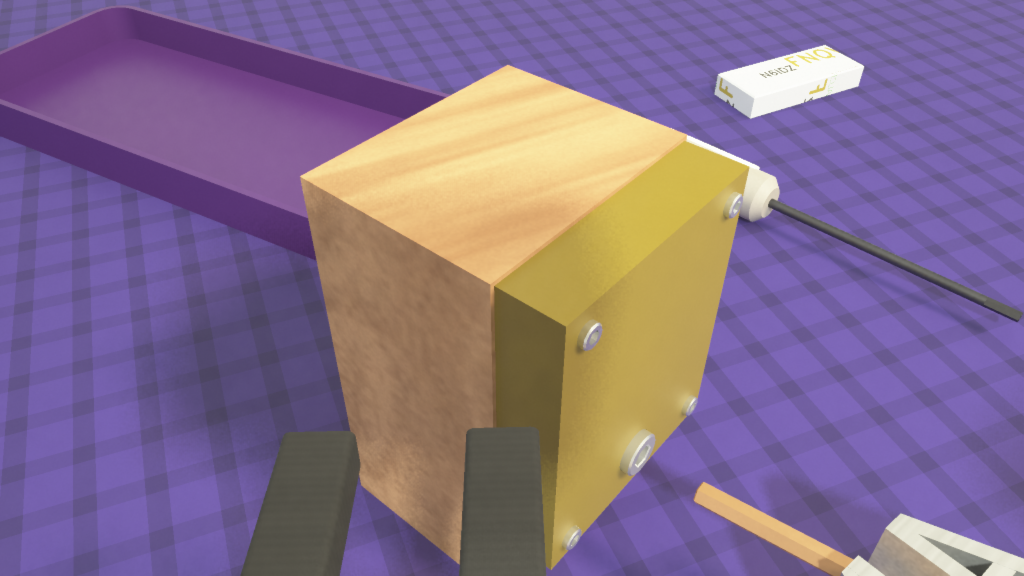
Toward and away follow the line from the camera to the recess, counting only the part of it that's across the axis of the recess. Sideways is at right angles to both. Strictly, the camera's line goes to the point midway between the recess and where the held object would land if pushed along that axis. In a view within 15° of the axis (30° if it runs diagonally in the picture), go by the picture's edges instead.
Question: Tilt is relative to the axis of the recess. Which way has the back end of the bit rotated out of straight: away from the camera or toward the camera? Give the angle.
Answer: Toward the camera, 3°
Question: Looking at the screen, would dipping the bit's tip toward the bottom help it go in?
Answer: No
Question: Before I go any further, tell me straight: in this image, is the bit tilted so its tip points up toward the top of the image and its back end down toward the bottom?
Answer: No
